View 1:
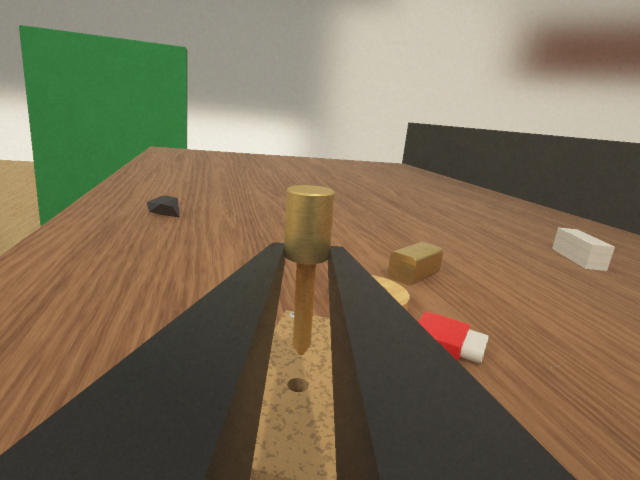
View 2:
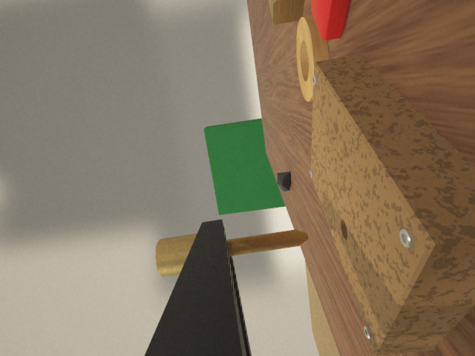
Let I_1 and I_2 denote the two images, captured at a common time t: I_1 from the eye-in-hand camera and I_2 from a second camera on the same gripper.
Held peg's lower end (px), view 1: (301, 353)
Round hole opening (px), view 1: (297, 384)
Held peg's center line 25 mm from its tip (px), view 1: (304, 289)
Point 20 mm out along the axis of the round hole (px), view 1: (302, 337)
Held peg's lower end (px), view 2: (307, 236)
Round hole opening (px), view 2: (343, 229)
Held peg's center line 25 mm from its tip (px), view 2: (244, 245)
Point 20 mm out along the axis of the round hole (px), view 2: (292, 235)
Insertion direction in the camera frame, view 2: [0.99, -0.14, -0.08]
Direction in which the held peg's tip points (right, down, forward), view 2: [0.98, -0.17, -0.09]
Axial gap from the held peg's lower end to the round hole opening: 14.3 mm
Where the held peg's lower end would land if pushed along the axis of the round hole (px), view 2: (345, 231)
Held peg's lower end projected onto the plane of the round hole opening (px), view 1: (297, 387)

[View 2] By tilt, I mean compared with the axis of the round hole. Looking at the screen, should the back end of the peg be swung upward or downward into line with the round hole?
upward

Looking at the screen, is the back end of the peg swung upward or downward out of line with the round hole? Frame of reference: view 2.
downward

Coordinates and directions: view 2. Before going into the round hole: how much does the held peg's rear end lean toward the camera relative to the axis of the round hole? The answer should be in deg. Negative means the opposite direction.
-1

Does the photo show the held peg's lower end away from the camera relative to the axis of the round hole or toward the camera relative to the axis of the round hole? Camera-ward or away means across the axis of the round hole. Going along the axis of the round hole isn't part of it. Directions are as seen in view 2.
Toward
